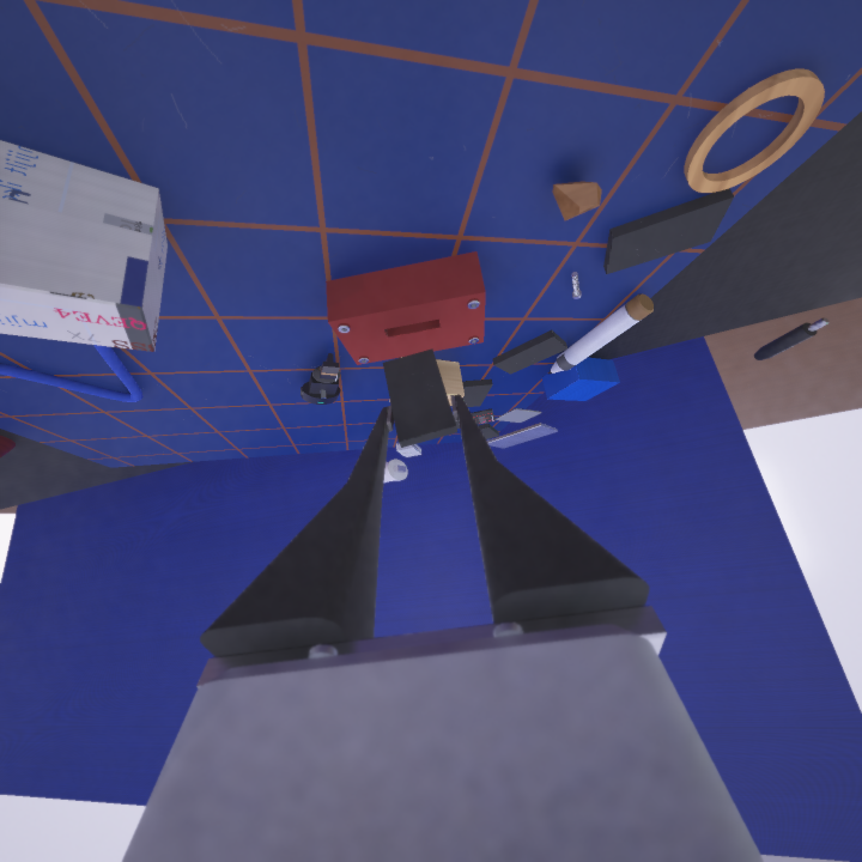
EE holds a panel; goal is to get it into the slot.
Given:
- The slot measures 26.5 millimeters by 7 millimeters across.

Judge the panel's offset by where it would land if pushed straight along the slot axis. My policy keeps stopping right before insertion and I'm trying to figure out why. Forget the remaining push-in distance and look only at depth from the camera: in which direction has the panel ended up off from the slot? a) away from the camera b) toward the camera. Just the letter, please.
a

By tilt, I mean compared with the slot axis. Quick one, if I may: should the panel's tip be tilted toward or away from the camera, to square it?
Toward

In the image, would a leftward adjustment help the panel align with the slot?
No

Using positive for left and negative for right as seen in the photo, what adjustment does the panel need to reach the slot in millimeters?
-4 mm

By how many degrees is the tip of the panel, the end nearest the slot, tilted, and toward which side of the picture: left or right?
5.4° to the left
